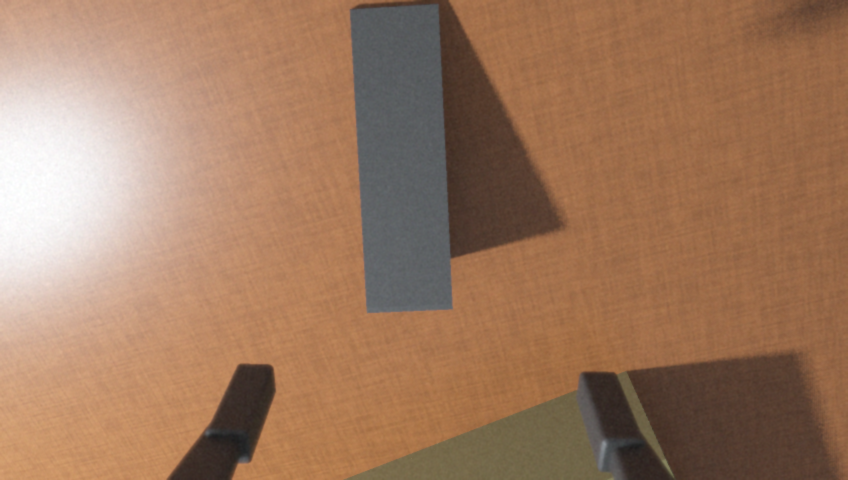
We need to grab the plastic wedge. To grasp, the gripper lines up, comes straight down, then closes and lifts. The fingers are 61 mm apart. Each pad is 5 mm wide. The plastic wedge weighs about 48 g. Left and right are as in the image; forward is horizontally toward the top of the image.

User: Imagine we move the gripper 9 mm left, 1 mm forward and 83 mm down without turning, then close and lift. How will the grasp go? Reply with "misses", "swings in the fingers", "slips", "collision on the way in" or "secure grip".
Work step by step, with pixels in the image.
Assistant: Open fingertips: [304, 216] and [496, 220]
Their height above the table: 31 mm
Way in: clear.
Between the pads: nothing. They close 3 mm short of it.
Answer: misses
